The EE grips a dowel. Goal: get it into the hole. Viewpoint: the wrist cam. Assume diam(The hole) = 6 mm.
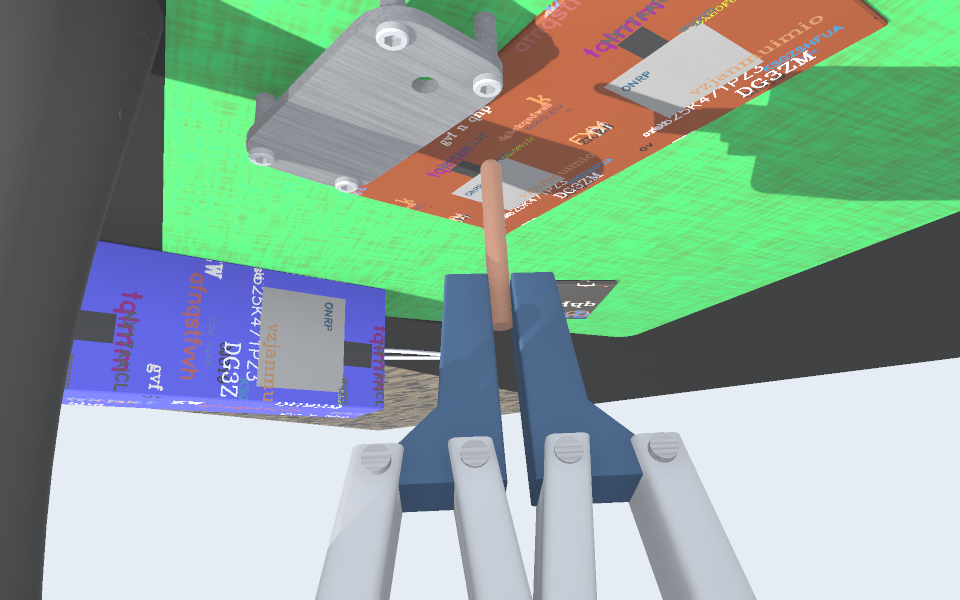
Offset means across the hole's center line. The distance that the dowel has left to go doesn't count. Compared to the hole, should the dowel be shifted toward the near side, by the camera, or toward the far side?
Toward the near side, 3 mm.

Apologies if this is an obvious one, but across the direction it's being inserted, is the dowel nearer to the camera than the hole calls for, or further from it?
further

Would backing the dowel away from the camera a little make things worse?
Yes

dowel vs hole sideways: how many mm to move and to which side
14 mm, left

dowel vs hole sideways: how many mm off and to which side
14 mm, right

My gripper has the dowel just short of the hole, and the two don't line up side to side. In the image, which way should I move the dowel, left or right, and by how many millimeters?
Left, 14 mm

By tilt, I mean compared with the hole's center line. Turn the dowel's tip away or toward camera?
toward
